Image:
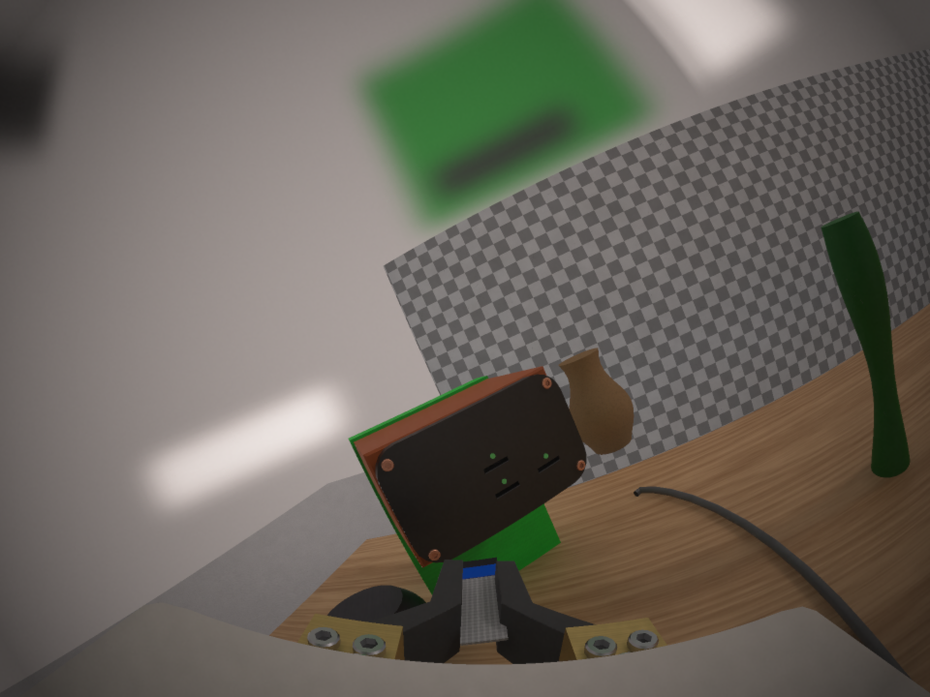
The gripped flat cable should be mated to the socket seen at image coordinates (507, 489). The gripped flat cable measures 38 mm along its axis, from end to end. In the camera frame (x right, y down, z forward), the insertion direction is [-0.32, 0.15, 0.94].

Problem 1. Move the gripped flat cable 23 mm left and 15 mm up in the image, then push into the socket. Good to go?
Not yet. That move goes the wrong way. Swing the gripped flat cable's tail end 19 degrees right and 8 degrees up in the image, pivoting on its leading end. Turn it 16 degrees counterclockwise, as seen from its tail end. Move the gripped flat cable 23 mm right and 15 mm up in the image. Then slide it straight in.

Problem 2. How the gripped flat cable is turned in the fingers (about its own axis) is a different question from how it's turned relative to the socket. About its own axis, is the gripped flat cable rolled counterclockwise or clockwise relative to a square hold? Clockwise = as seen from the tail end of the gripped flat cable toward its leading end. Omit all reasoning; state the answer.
Counterclockwise
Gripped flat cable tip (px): (479,561)
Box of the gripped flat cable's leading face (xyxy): [462, 557, 497, 564]
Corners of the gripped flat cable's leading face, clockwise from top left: (462,561), (496,557), (497,560), (463,564)
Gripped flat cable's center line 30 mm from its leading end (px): (483,621)
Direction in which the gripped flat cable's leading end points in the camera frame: [0.02, 0.02, 1.00]
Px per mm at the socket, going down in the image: 2.5
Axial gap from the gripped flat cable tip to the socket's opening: 31 mm
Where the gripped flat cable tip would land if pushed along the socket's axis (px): (449,533)
